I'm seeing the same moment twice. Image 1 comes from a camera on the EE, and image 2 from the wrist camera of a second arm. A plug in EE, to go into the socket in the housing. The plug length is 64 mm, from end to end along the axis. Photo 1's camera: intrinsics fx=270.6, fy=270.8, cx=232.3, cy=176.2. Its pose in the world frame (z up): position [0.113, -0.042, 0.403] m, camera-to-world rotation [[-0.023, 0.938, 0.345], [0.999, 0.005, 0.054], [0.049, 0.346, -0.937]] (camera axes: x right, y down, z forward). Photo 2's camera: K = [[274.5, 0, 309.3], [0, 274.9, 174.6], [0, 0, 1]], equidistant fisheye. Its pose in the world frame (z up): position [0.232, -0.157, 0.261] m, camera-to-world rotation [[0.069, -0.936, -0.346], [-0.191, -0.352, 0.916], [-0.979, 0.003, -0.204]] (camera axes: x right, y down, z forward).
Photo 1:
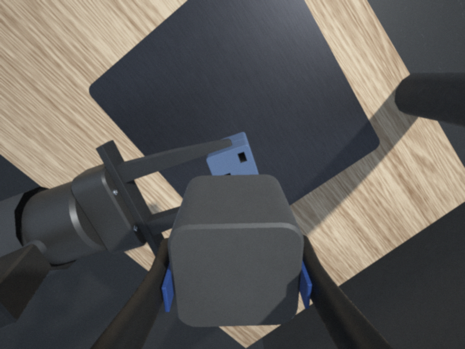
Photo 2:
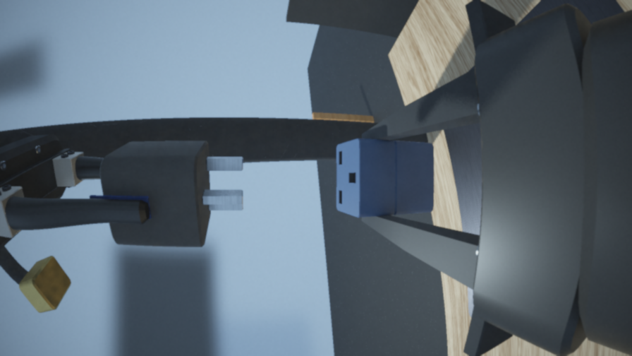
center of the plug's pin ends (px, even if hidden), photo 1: [233, 198]
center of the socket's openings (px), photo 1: [234, 174]
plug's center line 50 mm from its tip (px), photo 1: [235, 255]
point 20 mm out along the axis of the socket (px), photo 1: [235, 185]
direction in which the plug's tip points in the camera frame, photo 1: [-0.01, -0.36, 0.93]
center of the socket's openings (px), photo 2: [346, 177]
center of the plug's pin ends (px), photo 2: [242, 190]
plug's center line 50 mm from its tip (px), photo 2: [145, 190]
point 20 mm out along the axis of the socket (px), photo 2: [310, 177]
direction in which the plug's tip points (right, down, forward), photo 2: [0.97, 0.00, 0.24]
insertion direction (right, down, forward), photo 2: [0.97, 0.00, 0.24]
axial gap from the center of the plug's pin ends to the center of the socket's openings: 53.8 mm
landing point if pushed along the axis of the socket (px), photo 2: [346, 189]
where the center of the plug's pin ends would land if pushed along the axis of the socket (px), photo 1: [232, 167]
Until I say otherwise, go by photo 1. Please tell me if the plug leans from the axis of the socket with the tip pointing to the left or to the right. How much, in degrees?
0°
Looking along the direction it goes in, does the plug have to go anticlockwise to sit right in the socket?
Yes
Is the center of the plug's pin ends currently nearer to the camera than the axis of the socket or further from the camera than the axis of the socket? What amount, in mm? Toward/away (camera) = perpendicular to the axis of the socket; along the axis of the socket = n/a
nearer, 6.1 mm
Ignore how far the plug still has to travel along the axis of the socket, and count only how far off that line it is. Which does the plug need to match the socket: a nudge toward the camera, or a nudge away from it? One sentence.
It needs a nudge away from the camera.
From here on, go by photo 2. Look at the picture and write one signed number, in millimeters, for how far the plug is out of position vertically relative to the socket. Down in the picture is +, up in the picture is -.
+6.3 mm
